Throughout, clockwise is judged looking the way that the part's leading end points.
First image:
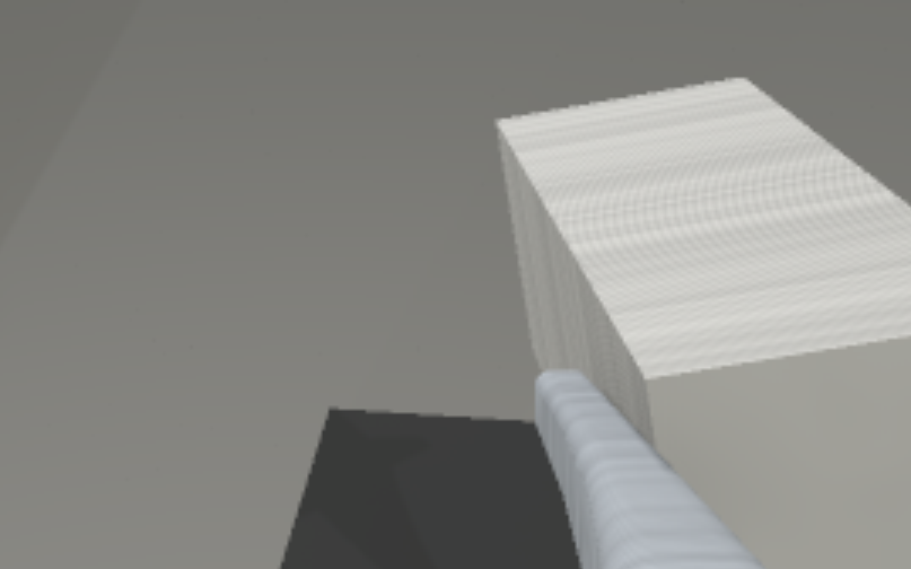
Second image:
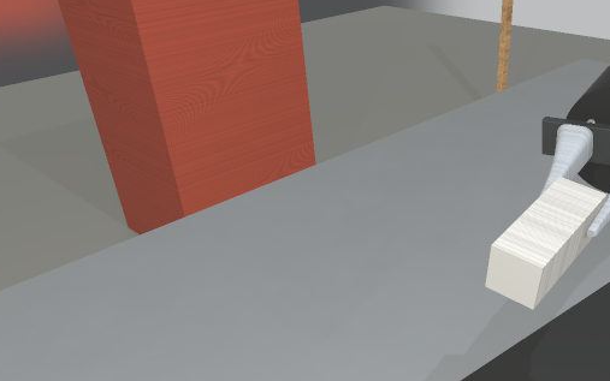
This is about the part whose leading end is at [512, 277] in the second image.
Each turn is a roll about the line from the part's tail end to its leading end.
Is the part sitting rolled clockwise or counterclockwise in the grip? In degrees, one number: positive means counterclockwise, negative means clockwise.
10
